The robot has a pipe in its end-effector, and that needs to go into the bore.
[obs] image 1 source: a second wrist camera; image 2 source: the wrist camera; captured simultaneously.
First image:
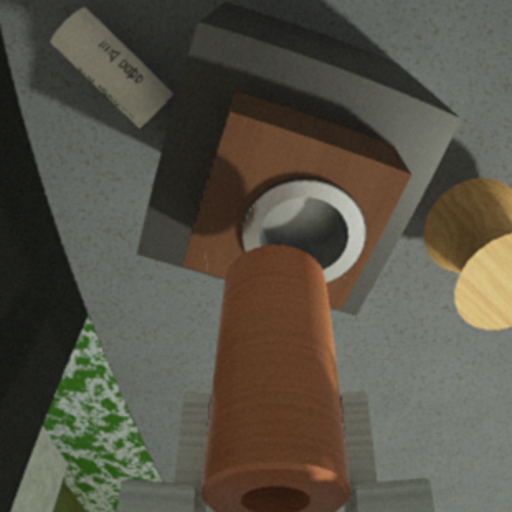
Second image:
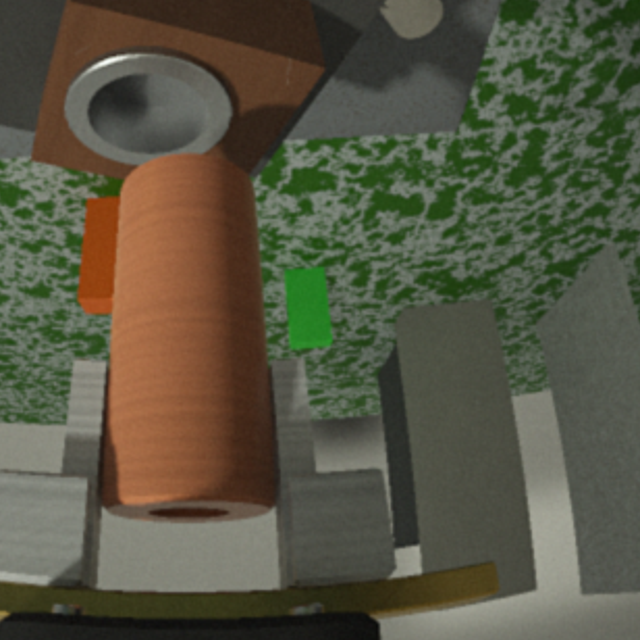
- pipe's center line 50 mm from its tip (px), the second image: (188, 401)
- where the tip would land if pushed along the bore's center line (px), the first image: (274, 241)
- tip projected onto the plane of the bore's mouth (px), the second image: (187, 112)
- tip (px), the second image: (188, 197)
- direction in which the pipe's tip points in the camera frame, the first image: [0.02, -0.58, 0.81]
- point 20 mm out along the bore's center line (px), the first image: (307, 269)
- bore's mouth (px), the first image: (304, 237)
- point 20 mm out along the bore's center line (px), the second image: (145, 177)
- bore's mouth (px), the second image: (147, 116)
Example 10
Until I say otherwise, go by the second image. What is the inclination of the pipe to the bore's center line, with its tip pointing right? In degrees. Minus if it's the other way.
0
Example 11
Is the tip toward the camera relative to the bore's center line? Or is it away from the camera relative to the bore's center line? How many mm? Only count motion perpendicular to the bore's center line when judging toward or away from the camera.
toward, 2.0 mm
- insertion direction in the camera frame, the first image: [0.02, -0.54, 0.84]
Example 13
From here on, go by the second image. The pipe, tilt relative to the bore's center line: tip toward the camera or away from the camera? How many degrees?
away, 3 deg
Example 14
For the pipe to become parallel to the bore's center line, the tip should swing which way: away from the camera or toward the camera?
toward
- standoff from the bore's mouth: 26.9 mm
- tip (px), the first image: (275, 286)
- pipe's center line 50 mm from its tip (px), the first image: (275, 418)
